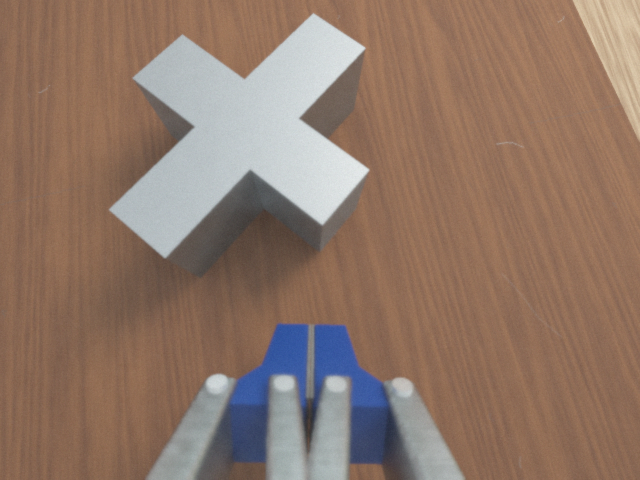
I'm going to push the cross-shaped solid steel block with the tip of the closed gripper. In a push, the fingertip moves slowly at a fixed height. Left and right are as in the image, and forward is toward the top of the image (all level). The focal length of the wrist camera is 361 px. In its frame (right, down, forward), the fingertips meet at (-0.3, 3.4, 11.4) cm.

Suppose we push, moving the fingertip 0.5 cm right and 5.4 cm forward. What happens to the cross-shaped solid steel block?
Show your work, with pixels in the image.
The push goes from (310, 347) to (327, 189).
In the image, it goes mostly up.
The center of mass is at (255, 150).
The push's line passes right of the center of mass.
Pushing up, right of the center of mass, turns it counterclockwise.
Answer: It slides, and turns counterclockwise by about 25° (seen from above).

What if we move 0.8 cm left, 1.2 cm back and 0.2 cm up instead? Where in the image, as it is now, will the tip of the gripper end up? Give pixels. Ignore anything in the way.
(284, 390)

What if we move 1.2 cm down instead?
(310, 347)

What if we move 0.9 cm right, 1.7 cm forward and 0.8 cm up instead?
(339, 289)
